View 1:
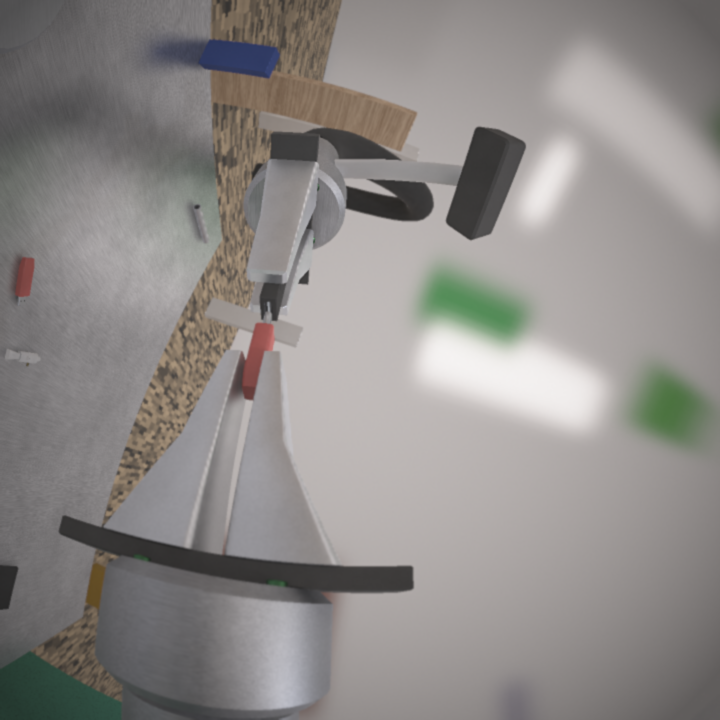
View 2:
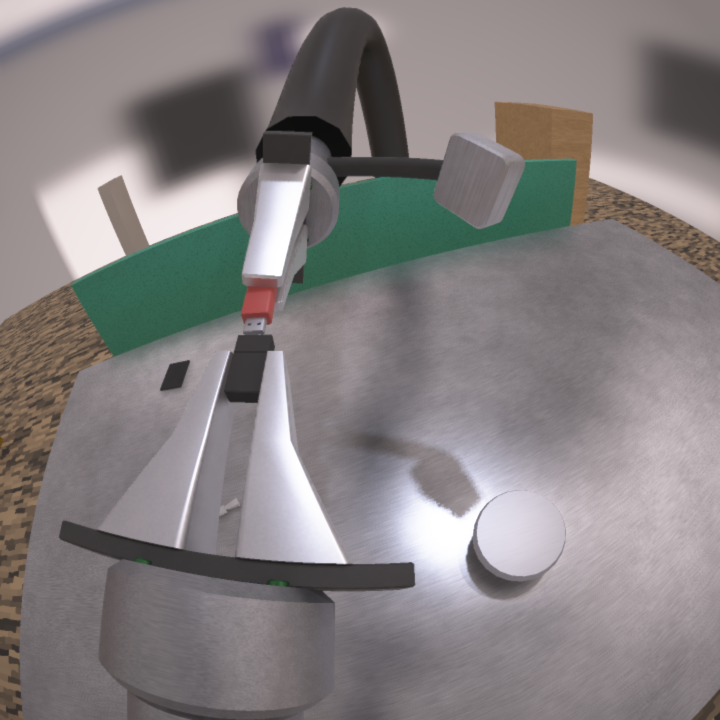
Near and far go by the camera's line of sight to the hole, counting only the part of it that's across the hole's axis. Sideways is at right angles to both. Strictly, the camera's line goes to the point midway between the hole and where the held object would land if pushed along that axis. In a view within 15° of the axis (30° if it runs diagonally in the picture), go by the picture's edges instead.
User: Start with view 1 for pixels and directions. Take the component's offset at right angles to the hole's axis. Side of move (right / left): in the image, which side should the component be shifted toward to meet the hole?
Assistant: Left
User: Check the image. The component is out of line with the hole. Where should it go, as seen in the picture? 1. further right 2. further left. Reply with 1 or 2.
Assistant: 2
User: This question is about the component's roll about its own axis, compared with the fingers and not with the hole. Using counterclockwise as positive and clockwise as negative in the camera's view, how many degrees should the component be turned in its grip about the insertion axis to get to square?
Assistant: +8°
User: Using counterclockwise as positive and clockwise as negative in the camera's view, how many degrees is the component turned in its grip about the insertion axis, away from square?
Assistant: -8°
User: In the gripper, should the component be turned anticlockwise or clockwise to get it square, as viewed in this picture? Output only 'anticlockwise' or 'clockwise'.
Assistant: anticlockwise
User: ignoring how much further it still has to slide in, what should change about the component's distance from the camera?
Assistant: make it closer
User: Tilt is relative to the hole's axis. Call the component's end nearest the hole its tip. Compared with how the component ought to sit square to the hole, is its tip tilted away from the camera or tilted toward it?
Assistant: Toward it
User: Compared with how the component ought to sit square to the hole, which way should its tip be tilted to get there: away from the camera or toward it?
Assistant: Away from the camera
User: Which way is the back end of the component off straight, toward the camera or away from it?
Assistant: Away from the camera, by 2°.
